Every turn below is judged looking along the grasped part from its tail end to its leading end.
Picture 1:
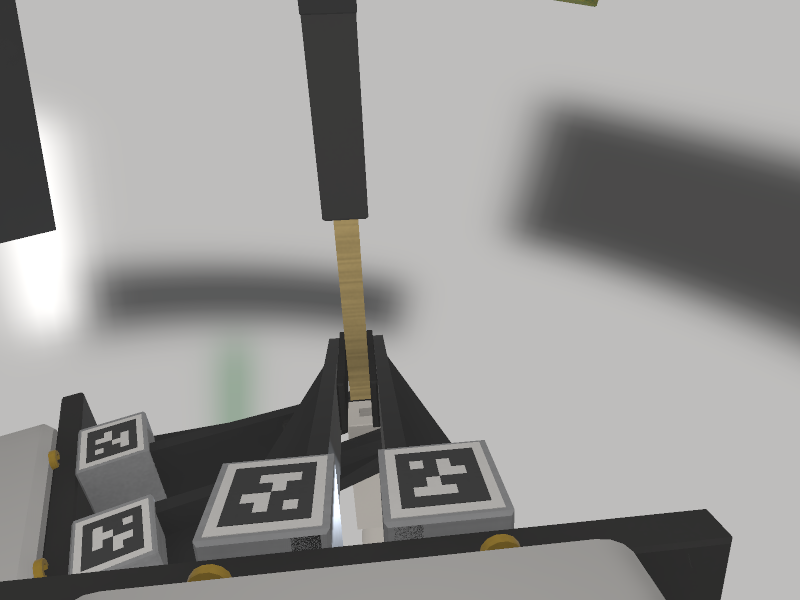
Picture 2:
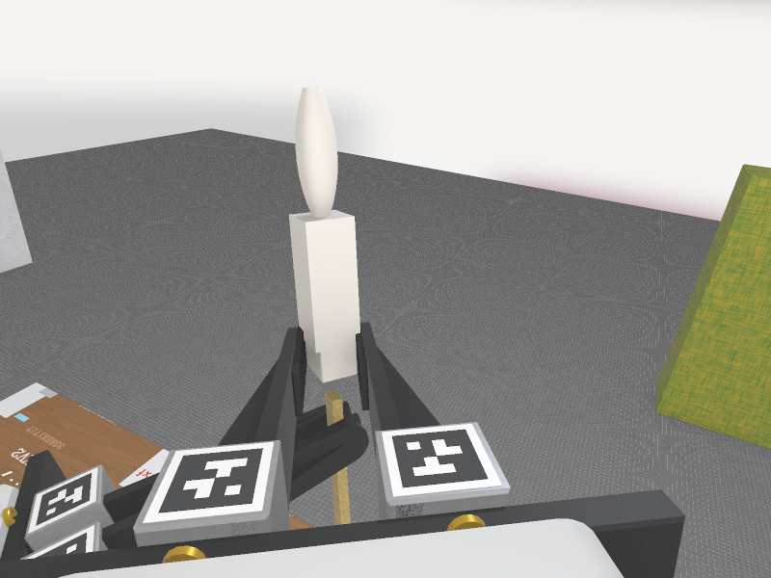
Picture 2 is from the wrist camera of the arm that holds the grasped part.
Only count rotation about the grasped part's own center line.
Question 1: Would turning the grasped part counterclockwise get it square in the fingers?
no
